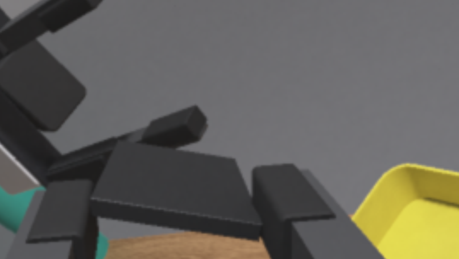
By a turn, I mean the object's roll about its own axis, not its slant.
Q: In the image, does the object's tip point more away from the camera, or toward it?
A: Away
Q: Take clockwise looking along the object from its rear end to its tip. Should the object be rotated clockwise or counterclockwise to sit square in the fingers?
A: Counterclockwise
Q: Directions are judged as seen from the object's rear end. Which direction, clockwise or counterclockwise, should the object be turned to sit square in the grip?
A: Counterclockwise
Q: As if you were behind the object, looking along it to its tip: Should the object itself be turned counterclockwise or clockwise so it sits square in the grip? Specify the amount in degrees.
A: Counterclockwise, 13 deg
